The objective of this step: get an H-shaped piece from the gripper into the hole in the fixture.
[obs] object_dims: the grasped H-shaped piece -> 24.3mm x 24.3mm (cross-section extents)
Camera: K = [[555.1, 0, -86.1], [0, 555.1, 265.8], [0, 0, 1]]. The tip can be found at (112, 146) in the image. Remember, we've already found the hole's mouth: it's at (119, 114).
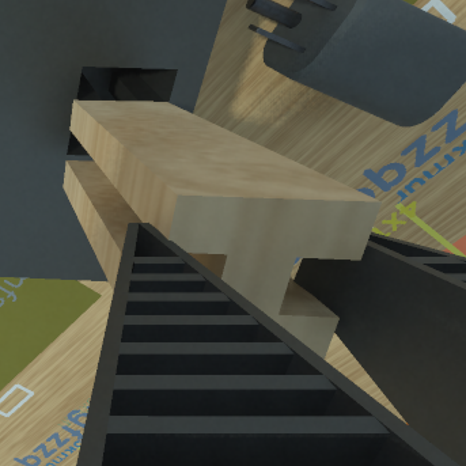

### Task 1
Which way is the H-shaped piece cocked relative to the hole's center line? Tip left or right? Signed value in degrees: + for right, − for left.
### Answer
3

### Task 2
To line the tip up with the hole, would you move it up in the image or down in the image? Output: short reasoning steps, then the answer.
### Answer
Tip at (112, 146), hole at (119, 114)
Gap along the axis ≈ 14.0 mm
Pushed straight in, it lands at (101, 128)
Its miss has a component of 14.8 px down in the image
Scale that way ≈ 3.36 px/mm
Offset = 14.8 / 3.36 = 4.4 mm
=> up

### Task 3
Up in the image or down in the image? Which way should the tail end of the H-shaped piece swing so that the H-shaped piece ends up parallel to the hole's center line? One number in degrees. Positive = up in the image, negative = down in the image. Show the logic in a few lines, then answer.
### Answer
Tip at (112, 146)
50 mm back along its center line: (168, 201)
If it were straight, that would be at (171, 240)
The difference has a component of 38.4 px up in the image
At about 4.57 px/mm, that's 38.4 / 4.57 = 8.4 mm
Its tail end leans asin(8.4 / 50) = 10° that way, so its tip points down in the image
=> -10

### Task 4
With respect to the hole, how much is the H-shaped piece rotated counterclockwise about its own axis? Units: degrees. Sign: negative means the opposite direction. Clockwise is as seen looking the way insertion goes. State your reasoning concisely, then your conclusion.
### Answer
Across its tip, its midline runs from (106, 188) to (119, 100)
Matched to the hole, that would run from (105, 188) to (120, 100)
So it's rolled about 1° counterclockwise
=> 1
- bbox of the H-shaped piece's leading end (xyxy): [64, 100, 164, 190]
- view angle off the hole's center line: 25°
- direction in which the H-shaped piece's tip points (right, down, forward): [0.11, -0.41, 0.91]
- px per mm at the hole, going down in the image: 3.4
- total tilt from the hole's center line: 10°
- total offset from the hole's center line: 6.2 mm
